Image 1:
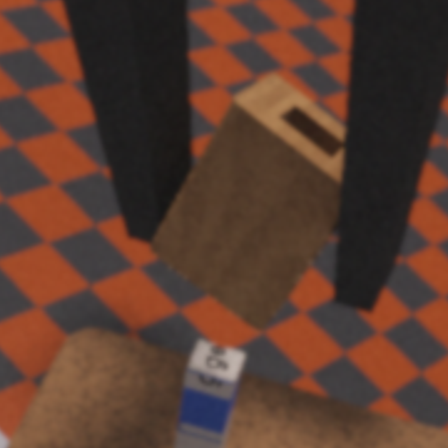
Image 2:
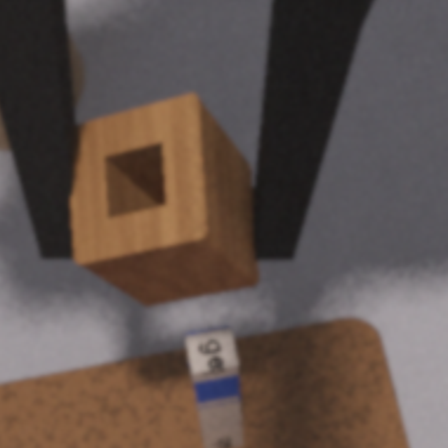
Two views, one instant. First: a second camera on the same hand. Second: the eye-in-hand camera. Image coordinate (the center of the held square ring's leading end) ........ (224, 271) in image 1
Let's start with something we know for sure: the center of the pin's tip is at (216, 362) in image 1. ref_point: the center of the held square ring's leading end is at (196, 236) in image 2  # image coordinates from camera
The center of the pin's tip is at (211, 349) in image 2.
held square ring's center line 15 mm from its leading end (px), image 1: (289, 169)
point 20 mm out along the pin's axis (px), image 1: (237, 245)
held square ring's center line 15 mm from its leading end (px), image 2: (152, 196)
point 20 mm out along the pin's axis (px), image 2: (202, 273)
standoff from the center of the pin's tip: 20.0 mm
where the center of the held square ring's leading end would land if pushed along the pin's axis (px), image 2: (206, 315)
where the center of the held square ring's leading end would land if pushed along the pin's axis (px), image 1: (204, 388)
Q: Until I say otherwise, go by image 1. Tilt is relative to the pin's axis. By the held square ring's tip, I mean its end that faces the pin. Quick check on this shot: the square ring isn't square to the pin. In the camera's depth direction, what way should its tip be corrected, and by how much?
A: Away from the camera, 10°
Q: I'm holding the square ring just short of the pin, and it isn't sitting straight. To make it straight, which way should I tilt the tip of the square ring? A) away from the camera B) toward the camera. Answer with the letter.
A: A
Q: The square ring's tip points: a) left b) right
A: a
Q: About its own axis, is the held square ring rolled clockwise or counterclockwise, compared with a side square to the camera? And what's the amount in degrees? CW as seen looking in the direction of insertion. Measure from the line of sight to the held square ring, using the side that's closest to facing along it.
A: 5° clockwise
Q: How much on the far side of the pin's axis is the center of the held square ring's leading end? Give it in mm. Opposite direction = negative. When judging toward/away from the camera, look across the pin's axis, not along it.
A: -5.7
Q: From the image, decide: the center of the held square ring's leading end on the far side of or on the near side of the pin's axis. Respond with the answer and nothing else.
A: near side
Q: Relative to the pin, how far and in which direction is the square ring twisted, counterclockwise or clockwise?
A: It's twisted 9° clockwise.
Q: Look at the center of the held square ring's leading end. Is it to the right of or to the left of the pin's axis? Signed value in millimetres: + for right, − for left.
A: -1.0
